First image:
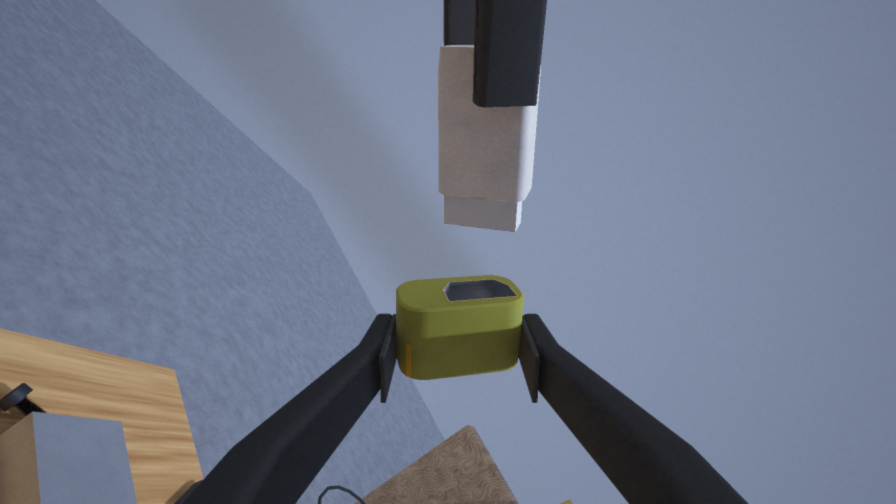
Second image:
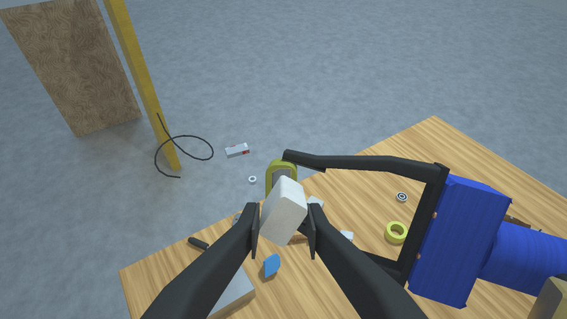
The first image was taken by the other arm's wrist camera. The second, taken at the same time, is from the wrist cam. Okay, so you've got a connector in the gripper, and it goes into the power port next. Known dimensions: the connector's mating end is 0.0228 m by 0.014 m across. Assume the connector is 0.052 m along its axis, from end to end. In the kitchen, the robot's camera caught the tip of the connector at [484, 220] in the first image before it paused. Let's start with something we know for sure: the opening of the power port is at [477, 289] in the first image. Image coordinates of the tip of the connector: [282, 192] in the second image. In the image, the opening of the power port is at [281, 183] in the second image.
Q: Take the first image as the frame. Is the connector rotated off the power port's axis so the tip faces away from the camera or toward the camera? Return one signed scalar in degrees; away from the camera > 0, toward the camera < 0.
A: 4
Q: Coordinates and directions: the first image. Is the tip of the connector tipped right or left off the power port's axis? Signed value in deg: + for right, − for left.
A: 1
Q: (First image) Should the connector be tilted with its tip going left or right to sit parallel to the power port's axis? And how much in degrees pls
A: Left, 1°
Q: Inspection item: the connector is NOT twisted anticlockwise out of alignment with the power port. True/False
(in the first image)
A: True
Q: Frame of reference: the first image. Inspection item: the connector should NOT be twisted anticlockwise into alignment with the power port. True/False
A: False
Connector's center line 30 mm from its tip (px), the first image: [488, 125]
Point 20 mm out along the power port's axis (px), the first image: [480, 234]
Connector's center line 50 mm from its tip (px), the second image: [283, 221]
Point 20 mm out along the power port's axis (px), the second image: [279, 190]
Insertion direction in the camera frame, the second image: [0.04, -0.18, 0.98]
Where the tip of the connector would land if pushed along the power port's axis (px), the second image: [284, 183]
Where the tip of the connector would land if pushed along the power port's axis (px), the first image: [480, 292]
